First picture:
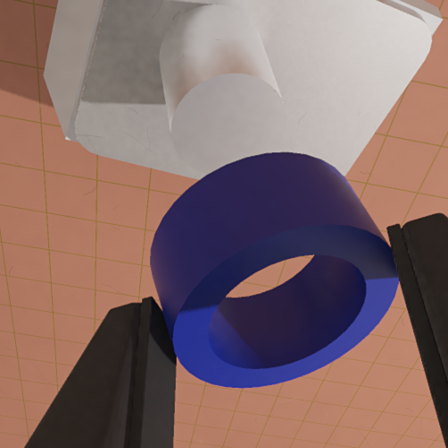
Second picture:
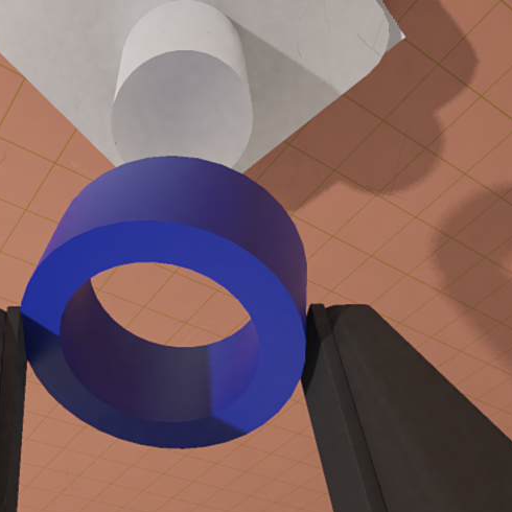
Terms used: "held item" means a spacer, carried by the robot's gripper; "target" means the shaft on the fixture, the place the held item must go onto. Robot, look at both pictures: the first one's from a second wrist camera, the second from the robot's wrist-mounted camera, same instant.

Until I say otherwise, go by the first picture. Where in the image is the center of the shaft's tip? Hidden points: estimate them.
[229, 128]
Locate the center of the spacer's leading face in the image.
[254, 244]
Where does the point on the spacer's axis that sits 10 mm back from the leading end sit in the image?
[277, 294]
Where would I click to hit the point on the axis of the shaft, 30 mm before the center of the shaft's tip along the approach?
[259, 247]
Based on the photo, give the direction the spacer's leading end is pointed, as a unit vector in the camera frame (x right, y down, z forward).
[-0.28, -0.76, 0.58]
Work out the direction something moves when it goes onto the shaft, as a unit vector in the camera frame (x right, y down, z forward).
[-0.15, -0.81, 0.57]
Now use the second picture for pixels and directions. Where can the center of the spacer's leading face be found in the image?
[175, 276]
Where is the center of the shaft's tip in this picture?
[181, 124]
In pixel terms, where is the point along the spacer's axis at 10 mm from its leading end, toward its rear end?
[163, 326]
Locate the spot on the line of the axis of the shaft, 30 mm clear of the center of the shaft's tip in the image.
[179, 229]
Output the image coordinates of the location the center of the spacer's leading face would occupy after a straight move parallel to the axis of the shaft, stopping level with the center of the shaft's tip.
[178, 153]
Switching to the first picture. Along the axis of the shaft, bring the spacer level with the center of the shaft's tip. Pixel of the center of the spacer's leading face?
[220, 108]
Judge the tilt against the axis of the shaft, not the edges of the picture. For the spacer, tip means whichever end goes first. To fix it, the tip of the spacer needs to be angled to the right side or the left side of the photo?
It needs to be angled to the right side.
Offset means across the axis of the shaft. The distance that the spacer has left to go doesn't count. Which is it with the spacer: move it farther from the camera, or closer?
Move it farther from the camera, 4.5 mm.
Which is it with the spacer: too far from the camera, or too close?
Too close to the camera, 4.5 mm.
